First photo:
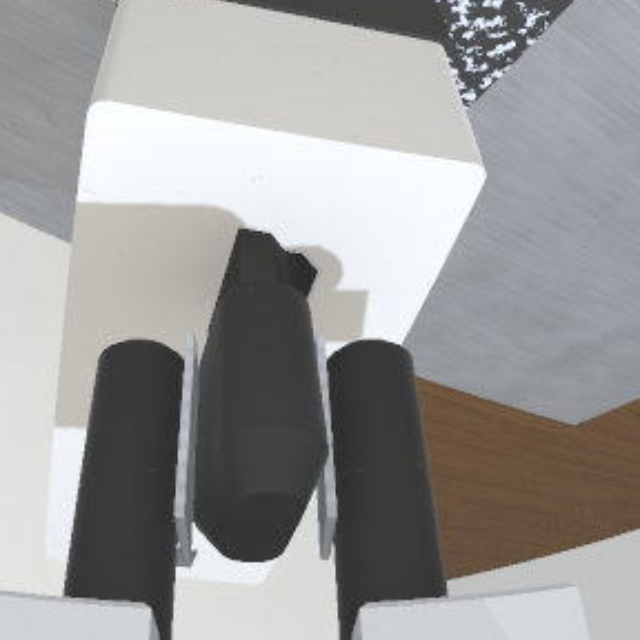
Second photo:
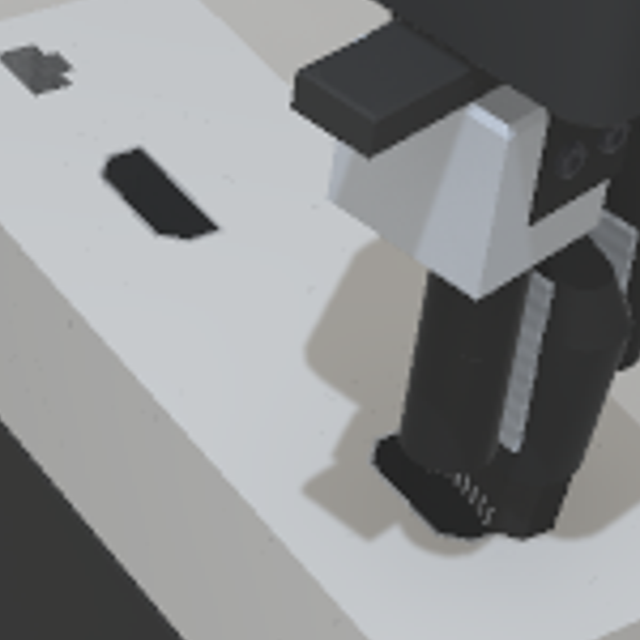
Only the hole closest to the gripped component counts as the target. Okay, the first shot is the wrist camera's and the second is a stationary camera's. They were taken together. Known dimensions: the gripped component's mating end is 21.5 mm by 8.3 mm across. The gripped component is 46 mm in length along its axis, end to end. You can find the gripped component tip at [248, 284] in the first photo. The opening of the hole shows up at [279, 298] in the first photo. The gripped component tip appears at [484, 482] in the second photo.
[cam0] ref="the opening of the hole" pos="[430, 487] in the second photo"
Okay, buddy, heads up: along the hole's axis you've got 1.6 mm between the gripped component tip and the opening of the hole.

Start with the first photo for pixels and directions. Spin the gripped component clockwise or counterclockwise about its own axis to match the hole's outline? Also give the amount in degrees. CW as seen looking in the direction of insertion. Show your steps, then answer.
Across its tip, its midline runs from [222, 280] to [274, 289]
Matched to the hole, that would run from [222, 281] to [274, 288]
So it's rolled about 2° clockwise
=> counterclockwise, 2°

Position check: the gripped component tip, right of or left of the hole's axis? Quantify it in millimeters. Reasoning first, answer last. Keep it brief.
Tip at [248, 284], hole at [279, 298]
Gap along the axis ≈ 1.6 mm
Pushed straight in, it lands at [248, 277]
Its miss has a component of 30.7 px left
Scale that way ≈ 6.29 px/mm
Offset = 30.7 / 6.29 = 4.9 mm
=> left, 4.9 mm

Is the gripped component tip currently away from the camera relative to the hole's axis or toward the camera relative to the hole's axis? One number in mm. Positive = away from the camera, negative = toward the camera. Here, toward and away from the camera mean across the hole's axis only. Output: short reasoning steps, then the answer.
The first photo: tip at [248, 284], hole at [279, 298]
The second photo: tip at [484, 482], hole at [430, 487]
Let g be the gap along the axis, d the offset away from the first photo's camera, and s the offset to the right in the first photo
s ≈ -4.9 mm
In the first photo it looks -2.3 mm out along the axis: 0.75 g + 0.66 d + 0.02 s = -2.3
In the second photo it looks 7.0 mm across the axis (right is positive): -0.83 d - 0.55 s = 7.0
Solving: g = 1.6 mm, d = -5.2 mm
=> -5.2

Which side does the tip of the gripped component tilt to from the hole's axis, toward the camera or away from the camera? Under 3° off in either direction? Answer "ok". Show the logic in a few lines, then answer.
If it were straight, the gripped component would be seen about 48° from end-on
It's seen about 40° from end-on
Its back end leans 48 - 40 = 8° toward the camera, so its tip points away from the camera
=> away

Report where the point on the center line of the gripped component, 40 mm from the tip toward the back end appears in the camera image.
[258, 491]

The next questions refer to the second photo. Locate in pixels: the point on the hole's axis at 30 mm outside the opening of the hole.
[463, 315]

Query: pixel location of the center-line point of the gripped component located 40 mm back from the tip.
[554, 277]

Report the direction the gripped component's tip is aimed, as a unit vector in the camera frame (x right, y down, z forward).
[-0.23, 0.76, 0.61]

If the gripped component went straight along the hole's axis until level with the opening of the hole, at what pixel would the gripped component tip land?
[482, 491]

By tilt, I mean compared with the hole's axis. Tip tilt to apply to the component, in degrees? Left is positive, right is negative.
-5°
